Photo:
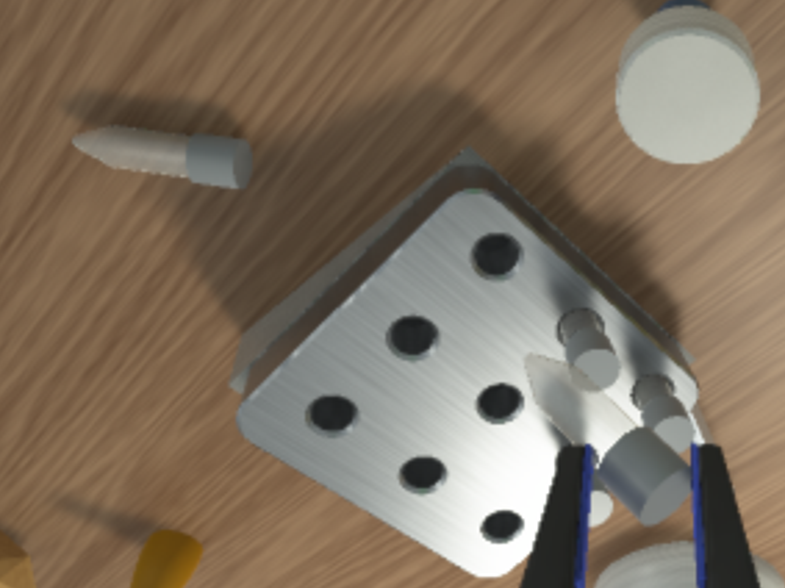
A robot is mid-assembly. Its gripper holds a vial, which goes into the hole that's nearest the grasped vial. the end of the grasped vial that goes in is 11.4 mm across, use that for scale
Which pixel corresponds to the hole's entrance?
(497,257)
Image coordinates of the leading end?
(528,358)
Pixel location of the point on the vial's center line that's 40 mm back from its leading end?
(654,482)
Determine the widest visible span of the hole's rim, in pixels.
44 px
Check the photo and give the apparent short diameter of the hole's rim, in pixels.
40 px
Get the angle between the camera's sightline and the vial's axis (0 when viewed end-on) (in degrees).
54°
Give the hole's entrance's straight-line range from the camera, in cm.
24.6 cm
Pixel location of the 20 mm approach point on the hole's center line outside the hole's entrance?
(504,287)
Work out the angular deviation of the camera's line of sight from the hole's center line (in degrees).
23°
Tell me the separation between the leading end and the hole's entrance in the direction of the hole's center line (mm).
69.0 mm
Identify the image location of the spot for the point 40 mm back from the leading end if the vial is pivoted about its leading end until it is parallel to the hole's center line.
(558,472)
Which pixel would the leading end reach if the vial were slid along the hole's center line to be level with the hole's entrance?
(497,236)
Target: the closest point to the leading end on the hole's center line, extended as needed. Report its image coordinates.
(528,383)
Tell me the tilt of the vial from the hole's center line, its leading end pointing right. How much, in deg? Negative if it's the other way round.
-25
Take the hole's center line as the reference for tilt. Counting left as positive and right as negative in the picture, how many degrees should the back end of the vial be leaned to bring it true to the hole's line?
25°
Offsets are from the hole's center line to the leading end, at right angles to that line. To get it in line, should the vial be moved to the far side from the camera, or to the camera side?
To the far side from the camera, 5.9 mm.
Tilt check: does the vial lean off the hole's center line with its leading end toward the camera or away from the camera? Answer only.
toward
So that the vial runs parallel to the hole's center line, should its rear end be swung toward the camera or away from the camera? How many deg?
toward, 20°
